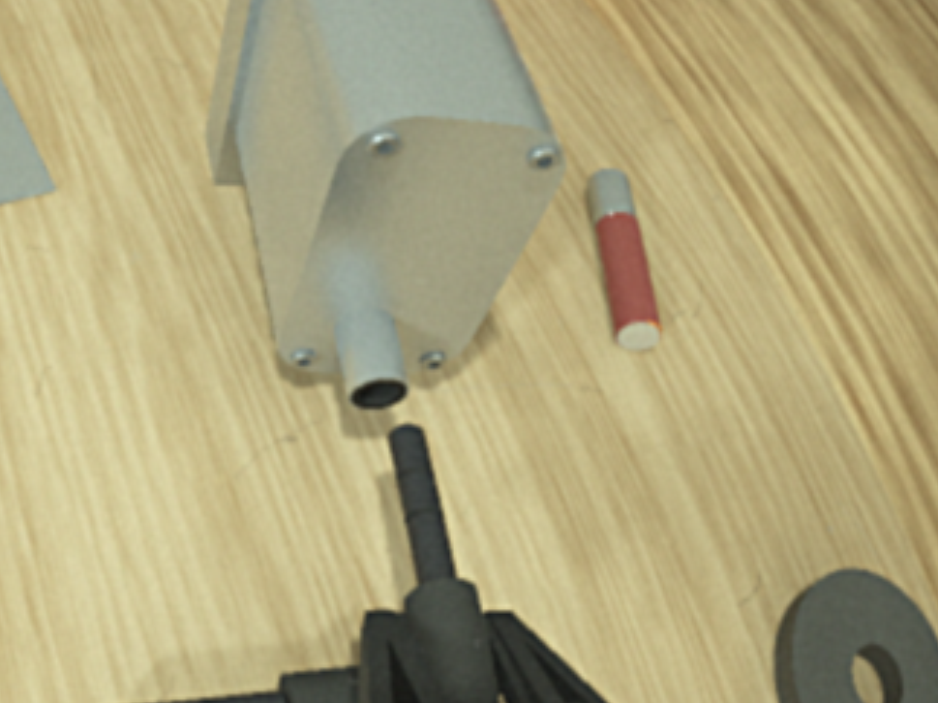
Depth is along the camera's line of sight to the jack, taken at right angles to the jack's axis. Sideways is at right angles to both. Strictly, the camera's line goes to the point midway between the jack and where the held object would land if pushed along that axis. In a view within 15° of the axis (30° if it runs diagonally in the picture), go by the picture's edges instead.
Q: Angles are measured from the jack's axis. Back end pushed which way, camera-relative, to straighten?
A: Away from the camera.

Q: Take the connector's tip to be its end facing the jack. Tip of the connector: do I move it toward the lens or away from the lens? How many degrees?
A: Toward the lens, 7°

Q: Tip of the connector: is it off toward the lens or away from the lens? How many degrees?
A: Away from the lens, 7°

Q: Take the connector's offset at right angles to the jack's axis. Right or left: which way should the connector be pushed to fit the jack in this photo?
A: It should be pushed to the left.

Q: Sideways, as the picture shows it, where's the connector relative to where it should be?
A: Too far right

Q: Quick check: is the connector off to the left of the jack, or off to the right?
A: It's off to the right.

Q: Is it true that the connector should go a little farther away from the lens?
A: Yes

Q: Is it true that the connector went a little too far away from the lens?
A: No
